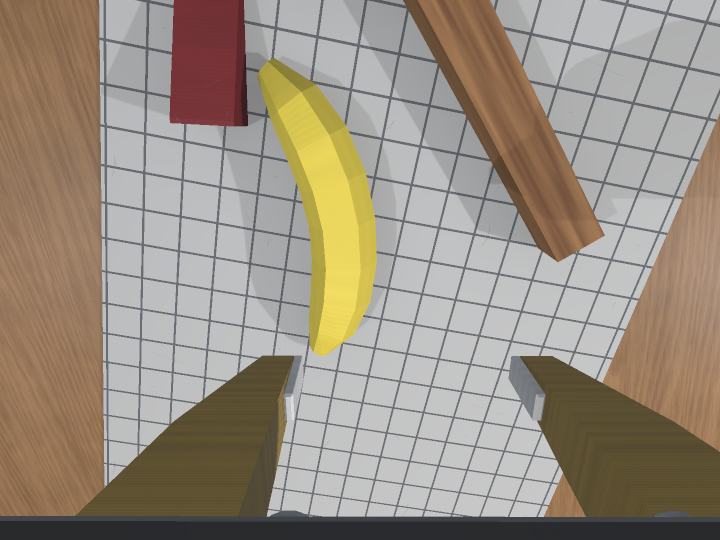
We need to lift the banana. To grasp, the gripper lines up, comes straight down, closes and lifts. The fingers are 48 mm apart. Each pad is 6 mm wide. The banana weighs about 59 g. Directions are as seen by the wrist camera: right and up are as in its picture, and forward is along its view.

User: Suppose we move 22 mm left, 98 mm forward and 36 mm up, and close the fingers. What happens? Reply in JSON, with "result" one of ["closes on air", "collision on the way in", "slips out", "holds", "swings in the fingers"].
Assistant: {"result": "holds"}

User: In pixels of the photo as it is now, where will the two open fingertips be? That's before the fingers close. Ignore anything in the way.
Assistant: [283, 240] and [386, 240]

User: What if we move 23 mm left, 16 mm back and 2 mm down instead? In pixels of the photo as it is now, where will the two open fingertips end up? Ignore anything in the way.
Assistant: [176, 397] and [421, 397]

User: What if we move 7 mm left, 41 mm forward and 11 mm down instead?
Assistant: [298, 371] and [444, 372]
